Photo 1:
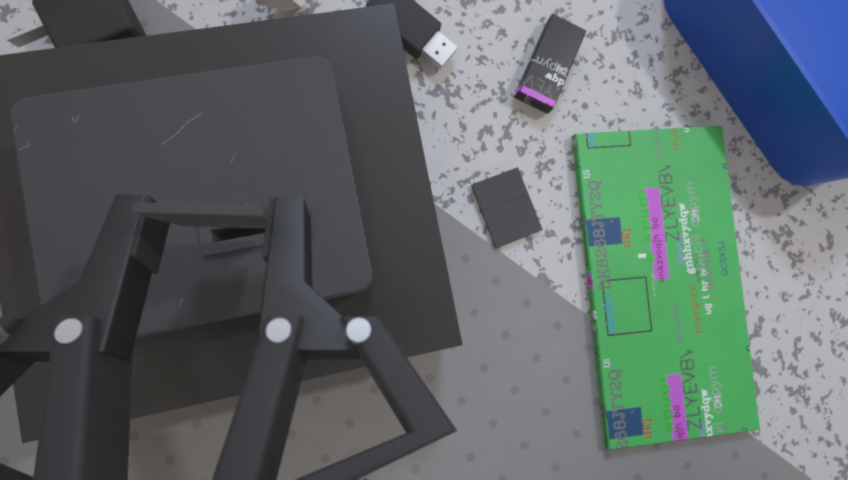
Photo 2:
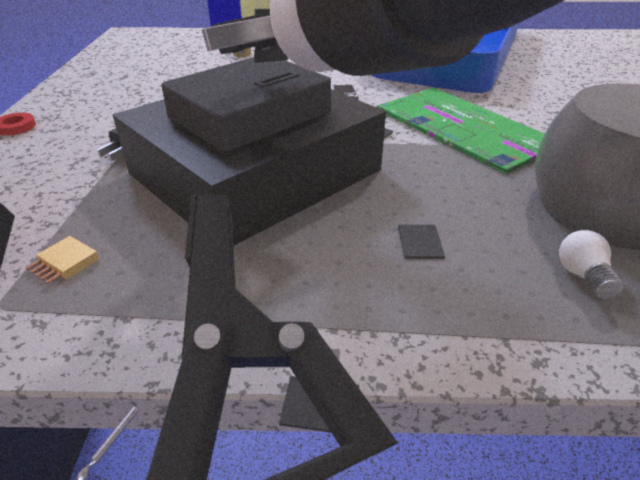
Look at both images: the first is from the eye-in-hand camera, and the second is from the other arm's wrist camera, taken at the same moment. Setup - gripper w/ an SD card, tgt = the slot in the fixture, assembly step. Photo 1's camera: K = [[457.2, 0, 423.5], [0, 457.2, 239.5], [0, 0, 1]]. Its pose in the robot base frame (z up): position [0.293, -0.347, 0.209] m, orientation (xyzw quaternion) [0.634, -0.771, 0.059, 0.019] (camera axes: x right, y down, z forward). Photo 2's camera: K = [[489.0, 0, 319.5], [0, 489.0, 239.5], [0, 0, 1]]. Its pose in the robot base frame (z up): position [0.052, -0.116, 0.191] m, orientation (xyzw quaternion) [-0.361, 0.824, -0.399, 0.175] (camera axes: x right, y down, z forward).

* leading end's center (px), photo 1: [232, 223]
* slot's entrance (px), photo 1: [256, 228]
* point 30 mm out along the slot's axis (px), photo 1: [221, 216]
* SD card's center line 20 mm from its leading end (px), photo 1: [213, 215]
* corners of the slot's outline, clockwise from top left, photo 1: [210, 230], [299, 214], [301, 226], [212, 242]
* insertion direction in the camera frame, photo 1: [-0.10, 0.07, 0.99]
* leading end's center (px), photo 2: [271, 61]
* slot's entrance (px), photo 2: [276, 77]
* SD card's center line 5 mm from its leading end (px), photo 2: [271, 53]
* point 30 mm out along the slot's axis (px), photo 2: [274, 31]
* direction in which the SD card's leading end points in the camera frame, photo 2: [-0.09, 0.80, 0.59]
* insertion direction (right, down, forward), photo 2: [0.00, 0.78, 0.62]
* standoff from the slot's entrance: 11.6 mm
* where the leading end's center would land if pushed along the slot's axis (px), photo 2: [272, 78]
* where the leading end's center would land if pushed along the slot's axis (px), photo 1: [245, 227]

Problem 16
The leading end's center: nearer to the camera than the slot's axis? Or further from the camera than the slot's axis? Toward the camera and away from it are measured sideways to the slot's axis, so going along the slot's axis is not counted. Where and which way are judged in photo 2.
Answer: nearer

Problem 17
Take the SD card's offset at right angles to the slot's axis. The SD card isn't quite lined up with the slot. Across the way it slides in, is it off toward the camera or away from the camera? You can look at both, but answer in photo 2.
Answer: toward

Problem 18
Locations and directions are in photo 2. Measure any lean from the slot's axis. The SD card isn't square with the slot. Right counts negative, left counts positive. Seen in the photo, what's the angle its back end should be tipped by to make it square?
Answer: 5.2°

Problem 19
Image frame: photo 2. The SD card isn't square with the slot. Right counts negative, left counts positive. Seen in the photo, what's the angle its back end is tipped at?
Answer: -5.2°

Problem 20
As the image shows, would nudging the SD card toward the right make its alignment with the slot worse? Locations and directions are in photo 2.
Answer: No

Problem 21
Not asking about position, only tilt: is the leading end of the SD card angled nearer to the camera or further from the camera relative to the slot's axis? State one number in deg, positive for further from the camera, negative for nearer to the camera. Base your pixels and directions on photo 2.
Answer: -1.7

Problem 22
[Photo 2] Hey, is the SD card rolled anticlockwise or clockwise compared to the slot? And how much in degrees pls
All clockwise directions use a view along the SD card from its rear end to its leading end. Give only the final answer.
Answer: 11.6° clockwise

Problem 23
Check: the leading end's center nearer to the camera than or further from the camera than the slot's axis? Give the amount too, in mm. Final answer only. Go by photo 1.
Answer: 3.0 mm further
